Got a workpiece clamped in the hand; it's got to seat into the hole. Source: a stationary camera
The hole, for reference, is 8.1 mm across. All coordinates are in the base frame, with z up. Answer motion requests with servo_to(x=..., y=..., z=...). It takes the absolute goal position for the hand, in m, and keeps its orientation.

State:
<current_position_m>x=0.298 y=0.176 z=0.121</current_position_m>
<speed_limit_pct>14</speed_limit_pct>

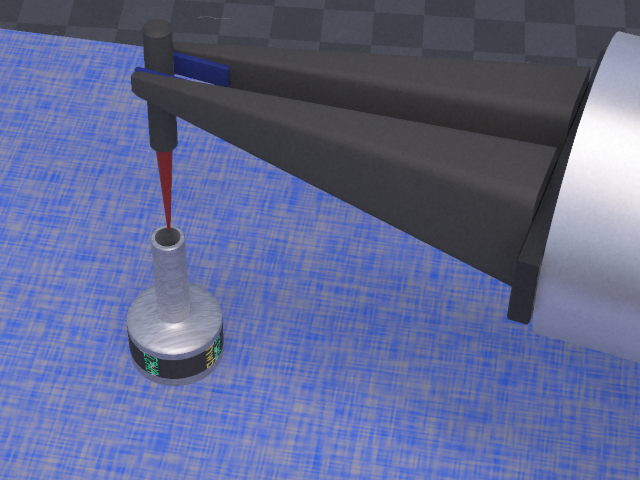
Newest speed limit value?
14%
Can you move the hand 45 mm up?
servo_to(x=0.298, y=0.176, z=0.166)
